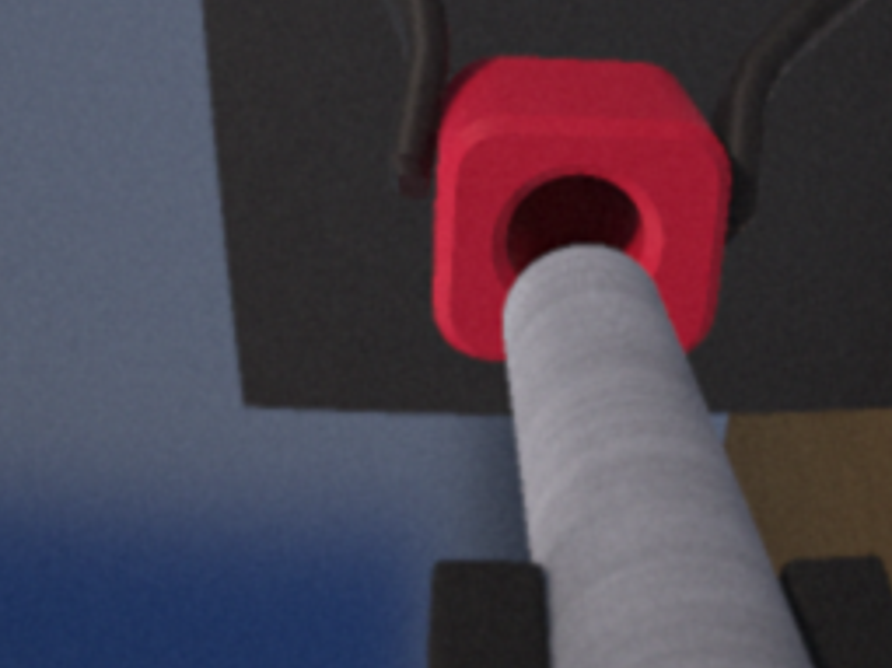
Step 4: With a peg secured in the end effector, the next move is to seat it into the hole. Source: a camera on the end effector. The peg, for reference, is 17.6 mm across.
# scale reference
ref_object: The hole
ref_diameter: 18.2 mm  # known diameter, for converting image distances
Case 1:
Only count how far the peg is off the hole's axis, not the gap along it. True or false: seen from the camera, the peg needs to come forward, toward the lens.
False
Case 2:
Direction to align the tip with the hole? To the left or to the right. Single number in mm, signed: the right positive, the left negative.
1
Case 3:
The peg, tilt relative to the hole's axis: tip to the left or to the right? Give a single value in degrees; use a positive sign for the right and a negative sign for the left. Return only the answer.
-1
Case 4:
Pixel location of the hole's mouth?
(577, 245)
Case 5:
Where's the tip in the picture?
(581, 315)
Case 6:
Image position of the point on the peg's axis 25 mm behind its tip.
(610, 423)
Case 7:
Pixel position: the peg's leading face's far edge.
(596, 374)
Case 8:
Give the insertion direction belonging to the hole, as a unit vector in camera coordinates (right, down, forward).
[0.00, -0.19, 0.98]
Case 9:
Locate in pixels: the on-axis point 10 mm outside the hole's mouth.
(585, 276)
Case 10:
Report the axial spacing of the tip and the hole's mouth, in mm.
24 mm
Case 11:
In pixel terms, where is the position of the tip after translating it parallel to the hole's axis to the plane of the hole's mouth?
(563, 238)
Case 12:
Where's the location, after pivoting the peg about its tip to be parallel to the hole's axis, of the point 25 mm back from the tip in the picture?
(608, 426)
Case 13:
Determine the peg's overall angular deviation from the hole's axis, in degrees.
1 deg
